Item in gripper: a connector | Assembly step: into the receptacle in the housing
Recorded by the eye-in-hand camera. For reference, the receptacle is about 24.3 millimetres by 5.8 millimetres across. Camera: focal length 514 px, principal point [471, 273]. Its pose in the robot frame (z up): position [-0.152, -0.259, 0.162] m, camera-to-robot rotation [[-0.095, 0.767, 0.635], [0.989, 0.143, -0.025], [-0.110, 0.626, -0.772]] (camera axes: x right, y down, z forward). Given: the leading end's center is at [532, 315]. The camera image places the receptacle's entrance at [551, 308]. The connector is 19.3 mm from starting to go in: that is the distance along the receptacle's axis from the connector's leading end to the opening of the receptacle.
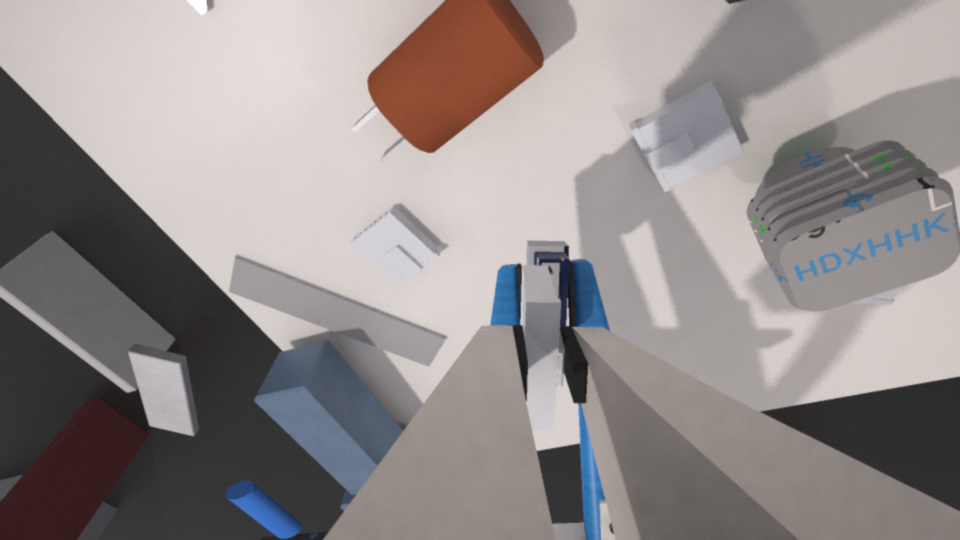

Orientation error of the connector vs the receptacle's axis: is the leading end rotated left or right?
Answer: right
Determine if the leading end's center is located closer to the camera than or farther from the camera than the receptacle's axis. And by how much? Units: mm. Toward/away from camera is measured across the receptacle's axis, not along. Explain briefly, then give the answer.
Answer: Leading end at [532, 315], receptacle at [551, 308]
Gap along the axis ≈ 19.3 mm
Pushed straight in, it lands at [528, 295]
Its miss has a component of 19.0 px closer to the camera
Scale that way ≈ 3.67 px/mm
Offset = 19.0 / 3.67 = 5.2 mm
Answer: closer, 5.2 mm
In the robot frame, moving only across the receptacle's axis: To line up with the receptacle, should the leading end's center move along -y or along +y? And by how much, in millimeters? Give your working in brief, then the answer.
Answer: Move right ≈ 4.8 mm, along [-0.38, 0.90, -0.20]
Move farther from the camera ≈ 5.2 mm, along [0.80, 0.43, 0.42]
y: 4.8 × 0.9 + 5.2 × 0.43 = 6.6 mm
Answer: +y, 6.6 mm
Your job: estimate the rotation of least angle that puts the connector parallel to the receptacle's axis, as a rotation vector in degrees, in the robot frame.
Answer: [0, -6, 0]
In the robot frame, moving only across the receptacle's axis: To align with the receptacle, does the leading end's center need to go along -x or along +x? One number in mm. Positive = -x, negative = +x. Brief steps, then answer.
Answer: Move right ≈ 4.8 mm, along [-0.38, 0.90, -0.20]
Move farther from the camera ≈ 5.2 mm, along [0.80, 0.43, 0.42]
x: 4.8 × -0.38 + 5.2 × 0.8 = 2.3 mm
Answer: -2.3
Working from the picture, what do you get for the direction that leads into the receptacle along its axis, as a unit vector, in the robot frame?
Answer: [0.47, 0.00, -0.89]
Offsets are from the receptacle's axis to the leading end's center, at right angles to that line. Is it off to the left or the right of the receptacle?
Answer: left
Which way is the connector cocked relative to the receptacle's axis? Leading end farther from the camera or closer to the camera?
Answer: closer
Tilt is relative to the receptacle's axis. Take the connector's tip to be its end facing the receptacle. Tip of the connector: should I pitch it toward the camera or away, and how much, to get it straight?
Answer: Away, 6°
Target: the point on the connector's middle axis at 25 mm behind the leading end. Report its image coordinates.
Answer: [540, 367]
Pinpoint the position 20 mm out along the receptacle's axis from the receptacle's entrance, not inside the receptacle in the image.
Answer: [560, 331]
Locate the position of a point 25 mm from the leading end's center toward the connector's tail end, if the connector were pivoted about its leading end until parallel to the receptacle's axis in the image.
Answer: [541, 354]
